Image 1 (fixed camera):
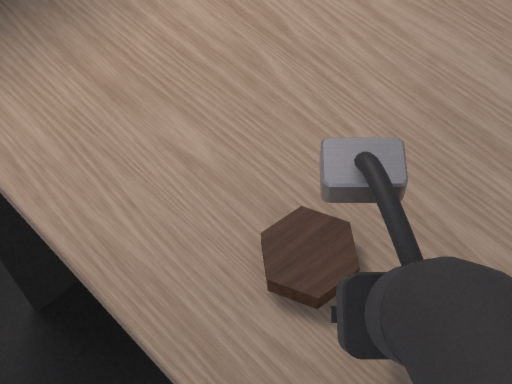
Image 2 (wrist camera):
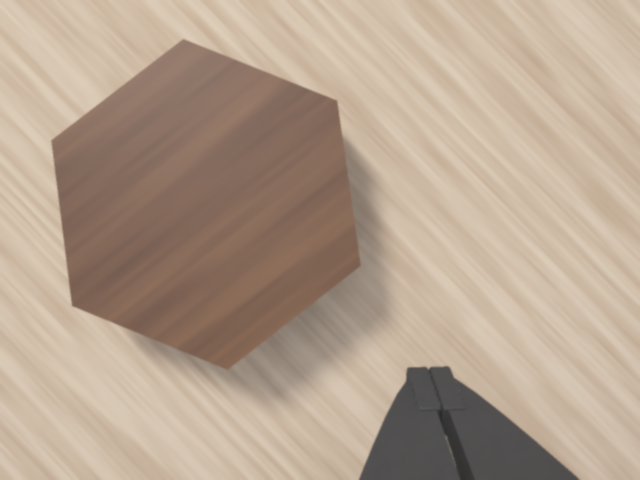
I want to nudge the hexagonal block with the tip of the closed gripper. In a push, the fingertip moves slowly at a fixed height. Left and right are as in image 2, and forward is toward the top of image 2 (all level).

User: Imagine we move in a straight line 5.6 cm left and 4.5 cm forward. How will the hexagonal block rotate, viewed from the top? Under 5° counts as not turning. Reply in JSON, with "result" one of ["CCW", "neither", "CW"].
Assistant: {"result": "neither"}
